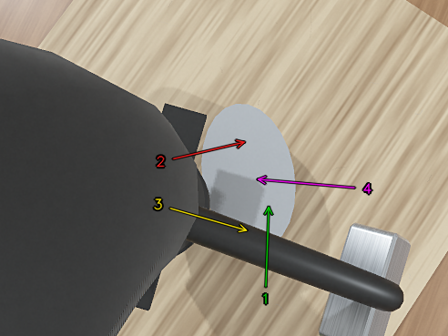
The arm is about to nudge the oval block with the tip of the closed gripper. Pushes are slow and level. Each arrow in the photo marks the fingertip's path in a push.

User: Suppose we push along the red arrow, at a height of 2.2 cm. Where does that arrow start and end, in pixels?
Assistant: From [173, 158] to [244, 142]

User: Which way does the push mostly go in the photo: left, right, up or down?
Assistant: right

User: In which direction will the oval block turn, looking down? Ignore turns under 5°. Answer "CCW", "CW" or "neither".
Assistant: CW
